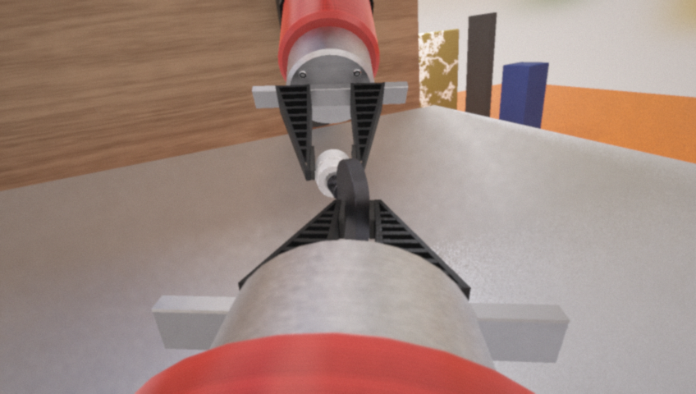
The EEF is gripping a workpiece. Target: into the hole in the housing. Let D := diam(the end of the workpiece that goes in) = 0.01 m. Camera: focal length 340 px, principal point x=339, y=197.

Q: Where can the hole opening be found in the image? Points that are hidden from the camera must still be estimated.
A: x=334, y=182
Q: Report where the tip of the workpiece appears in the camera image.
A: x=336, y=183
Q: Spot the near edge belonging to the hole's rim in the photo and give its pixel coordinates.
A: x=333, y=172
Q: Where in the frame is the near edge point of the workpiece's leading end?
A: x=335, y=174
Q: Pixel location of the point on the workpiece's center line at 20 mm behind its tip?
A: x=348, y=198
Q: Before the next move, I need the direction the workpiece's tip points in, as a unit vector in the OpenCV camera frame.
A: [-0.28, -0.40, 0.87]
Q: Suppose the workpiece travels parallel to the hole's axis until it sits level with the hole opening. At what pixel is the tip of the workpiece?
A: x=335, y=178
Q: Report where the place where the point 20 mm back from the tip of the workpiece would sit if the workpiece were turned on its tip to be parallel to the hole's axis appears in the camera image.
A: x=337, y=199
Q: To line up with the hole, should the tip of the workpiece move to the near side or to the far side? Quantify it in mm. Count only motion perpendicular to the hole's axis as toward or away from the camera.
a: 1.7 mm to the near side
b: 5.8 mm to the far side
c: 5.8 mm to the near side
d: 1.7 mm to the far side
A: d
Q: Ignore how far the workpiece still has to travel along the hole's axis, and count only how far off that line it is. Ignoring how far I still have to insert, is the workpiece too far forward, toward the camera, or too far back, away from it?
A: It's too far forward.
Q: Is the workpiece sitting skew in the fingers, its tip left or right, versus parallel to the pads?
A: left
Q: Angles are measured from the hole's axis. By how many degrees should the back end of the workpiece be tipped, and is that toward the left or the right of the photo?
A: 14°, toward the left.
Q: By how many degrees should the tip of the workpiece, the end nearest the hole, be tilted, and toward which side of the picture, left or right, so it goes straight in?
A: 14° to the right
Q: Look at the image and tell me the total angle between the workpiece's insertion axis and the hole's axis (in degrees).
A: 14
